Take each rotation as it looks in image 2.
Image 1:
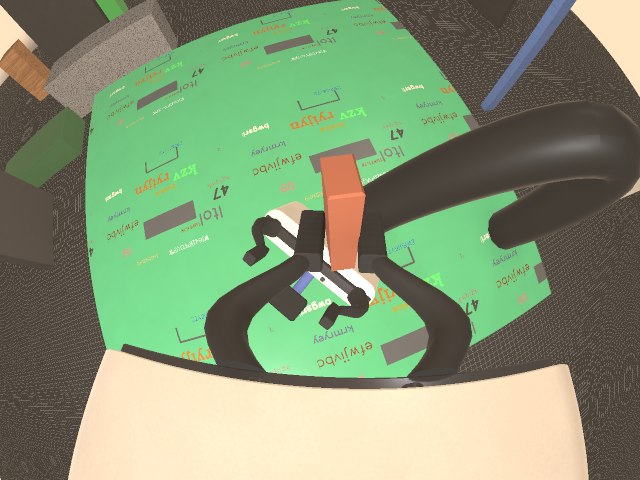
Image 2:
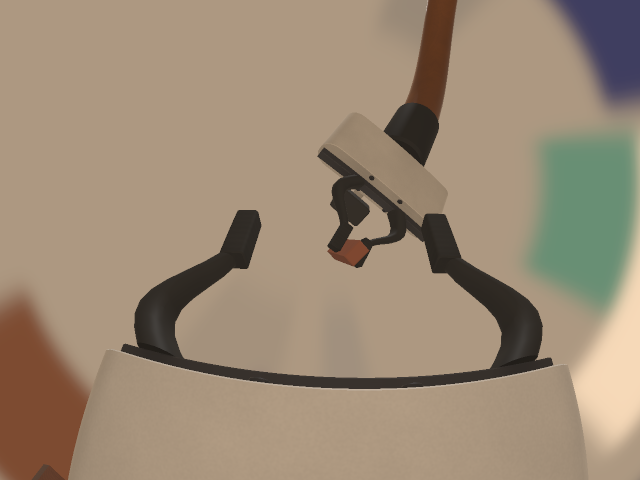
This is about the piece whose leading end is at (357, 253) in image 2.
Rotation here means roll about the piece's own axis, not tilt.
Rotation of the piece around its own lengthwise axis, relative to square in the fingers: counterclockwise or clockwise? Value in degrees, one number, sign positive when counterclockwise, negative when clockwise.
-10
